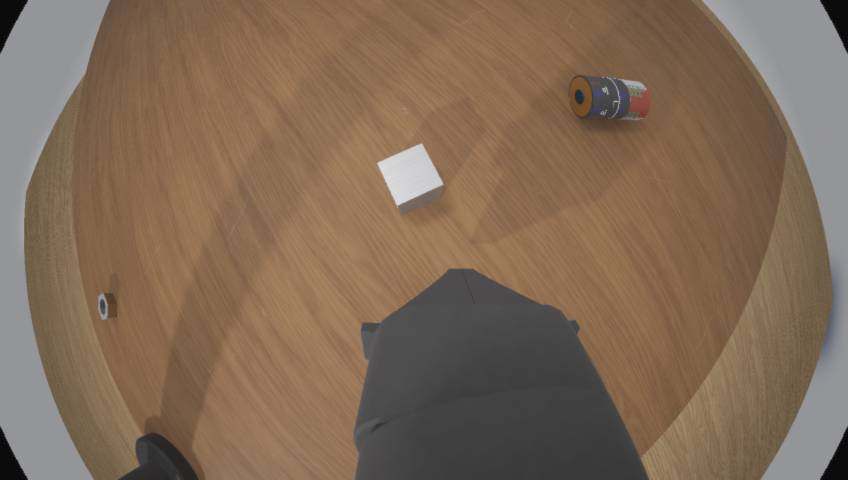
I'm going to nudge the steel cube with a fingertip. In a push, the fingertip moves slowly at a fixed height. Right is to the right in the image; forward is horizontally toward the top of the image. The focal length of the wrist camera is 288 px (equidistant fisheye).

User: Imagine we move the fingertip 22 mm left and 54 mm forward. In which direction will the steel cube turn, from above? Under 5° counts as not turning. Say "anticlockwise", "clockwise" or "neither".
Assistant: anticlockwise

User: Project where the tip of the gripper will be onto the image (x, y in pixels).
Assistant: (422, 178)

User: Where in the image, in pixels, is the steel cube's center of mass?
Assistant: (411, 181)

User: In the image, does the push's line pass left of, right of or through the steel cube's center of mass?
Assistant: Right of it

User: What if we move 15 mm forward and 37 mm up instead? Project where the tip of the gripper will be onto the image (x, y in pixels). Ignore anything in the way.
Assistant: (470, 236)
